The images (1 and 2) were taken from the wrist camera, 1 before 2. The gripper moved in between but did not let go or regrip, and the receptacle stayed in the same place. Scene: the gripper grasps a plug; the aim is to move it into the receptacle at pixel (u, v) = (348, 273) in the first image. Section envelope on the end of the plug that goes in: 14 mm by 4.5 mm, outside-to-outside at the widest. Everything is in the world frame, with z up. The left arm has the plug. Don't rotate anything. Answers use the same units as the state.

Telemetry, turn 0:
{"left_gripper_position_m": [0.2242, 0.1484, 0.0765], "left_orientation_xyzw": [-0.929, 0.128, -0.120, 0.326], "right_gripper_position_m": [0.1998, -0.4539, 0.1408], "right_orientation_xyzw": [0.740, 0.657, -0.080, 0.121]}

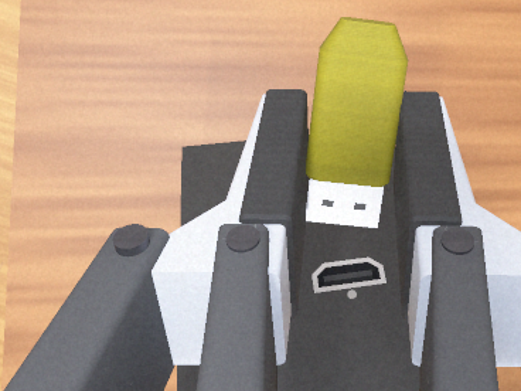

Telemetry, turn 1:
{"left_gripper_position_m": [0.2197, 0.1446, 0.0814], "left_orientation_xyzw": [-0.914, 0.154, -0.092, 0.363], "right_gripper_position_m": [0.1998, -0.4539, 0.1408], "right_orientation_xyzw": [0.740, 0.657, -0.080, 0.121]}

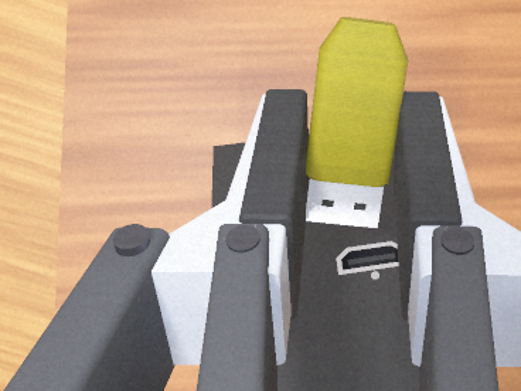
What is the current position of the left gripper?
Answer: [0.2197, 0.1446, 0.0814]
